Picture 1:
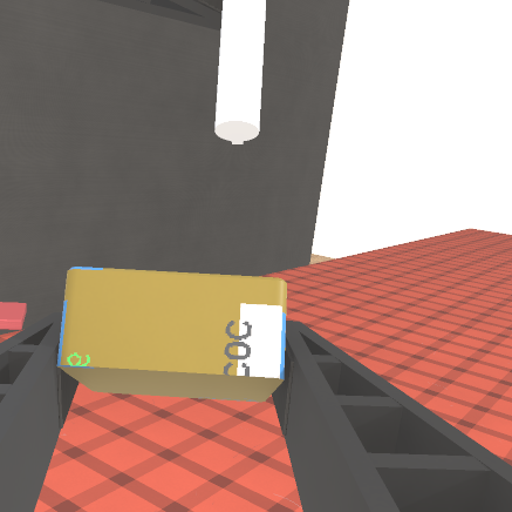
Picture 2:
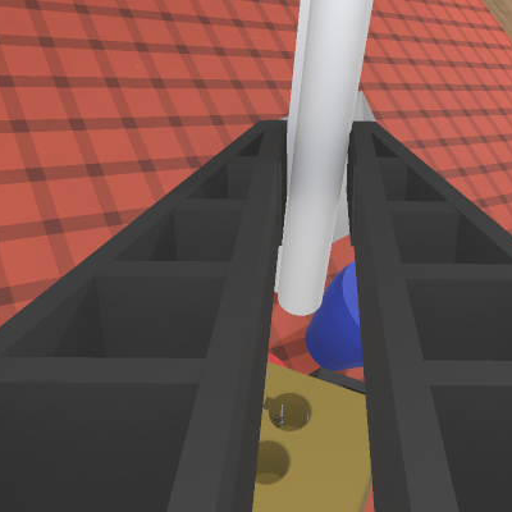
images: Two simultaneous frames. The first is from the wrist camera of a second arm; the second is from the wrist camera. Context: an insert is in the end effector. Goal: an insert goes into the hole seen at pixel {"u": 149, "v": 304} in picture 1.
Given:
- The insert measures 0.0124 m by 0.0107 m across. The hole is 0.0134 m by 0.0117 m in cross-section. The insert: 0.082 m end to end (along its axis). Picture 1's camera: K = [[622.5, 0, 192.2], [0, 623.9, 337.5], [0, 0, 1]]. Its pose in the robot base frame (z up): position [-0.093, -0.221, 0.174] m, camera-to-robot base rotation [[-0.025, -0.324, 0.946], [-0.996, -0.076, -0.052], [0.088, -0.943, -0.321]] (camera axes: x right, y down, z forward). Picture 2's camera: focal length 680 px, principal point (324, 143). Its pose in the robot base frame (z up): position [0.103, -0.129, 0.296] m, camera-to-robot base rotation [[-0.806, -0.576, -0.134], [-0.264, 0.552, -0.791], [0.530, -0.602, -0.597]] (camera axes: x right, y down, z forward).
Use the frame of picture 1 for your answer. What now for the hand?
Tilt the insert's back end 4 degrees away from the camera, pivoting on its tip. Turn it 4 degrees counterclockwise, as seen from its back end. Shift the insert 18 mm left and 2 mm away from the camera. Then slide it straight in.
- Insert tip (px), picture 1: (236, 131)
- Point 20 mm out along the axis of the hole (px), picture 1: (156, 222)
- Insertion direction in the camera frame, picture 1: [-0.06, 0.98, -0.20]
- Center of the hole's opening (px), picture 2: (266, 460)
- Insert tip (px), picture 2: (299, 297)
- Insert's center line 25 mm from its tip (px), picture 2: (310, 221)
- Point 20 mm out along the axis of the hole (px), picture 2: (266, 415)
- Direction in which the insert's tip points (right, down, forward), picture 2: [-0.11, 0.79, 0.60]
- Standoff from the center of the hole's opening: 44 mm
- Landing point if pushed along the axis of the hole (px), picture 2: (295, 404)
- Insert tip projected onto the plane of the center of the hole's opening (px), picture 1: (227, 307)
